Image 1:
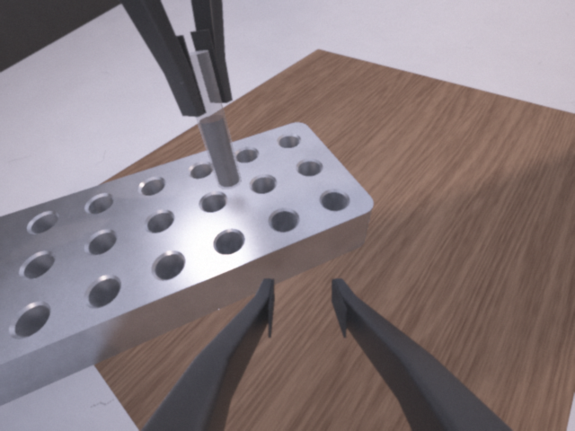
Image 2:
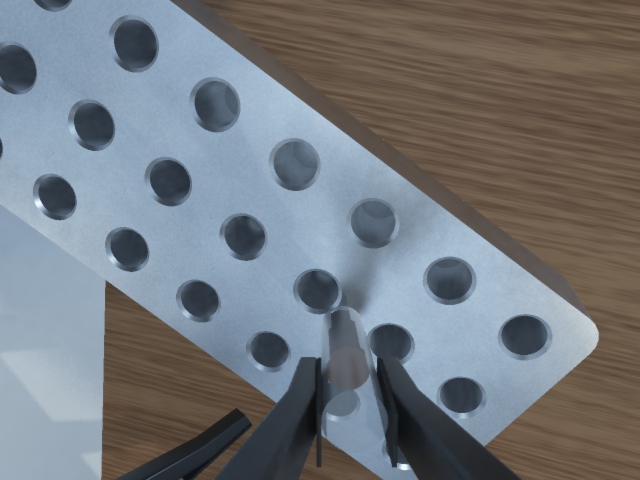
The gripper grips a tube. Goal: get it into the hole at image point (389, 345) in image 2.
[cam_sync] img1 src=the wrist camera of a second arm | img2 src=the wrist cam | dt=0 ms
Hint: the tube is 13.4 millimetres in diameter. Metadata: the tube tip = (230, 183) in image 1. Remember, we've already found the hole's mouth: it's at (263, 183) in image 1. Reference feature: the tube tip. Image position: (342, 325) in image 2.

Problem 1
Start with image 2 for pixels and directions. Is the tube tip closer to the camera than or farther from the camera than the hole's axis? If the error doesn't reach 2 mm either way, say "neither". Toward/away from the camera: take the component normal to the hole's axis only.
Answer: closer

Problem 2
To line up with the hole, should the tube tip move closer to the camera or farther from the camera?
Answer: farther

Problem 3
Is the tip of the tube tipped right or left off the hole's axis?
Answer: left

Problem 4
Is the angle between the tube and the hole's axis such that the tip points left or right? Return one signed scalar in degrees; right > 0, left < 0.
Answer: -8

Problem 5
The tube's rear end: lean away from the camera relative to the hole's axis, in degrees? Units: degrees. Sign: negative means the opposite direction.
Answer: -12

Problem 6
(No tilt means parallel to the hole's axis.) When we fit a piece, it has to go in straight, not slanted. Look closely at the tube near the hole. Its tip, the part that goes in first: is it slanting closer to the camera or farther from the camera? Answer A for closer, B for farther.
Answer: B

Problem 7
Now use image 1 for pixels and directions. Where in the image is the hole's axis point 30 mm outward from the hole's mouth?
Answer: (255, 141)

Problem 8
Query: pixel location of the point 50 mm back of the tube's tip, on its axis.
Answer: (202, 86)

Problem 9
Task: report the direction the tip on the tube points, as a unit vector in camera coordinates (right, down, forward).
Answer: [0.14, 0.80, 0.59]

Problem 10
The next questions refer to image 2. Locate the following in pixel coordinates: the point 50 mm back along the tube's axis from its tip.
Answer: (351, 393)

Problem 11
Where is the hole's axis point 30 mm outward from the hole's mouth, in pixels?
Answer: (383, 398)

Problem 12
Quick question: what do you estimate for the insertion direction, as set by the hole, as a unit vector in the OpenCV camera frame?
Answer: [0.18, -0.32, 0.93]

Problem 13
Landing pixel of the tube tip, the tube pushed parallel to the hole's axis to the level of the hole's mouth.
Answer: (345, 313)

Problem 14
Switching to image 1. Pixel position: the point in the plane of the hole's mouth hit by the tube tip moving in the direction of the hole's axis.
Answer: (233, 194)

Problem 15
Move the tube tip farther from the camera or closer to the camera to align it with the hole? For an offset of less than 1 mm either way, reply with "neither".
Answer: farther

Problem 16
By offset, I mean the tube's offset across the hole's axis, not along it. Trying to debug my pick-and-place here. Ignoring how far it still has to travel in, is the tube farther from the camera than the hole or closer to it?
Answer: Closer
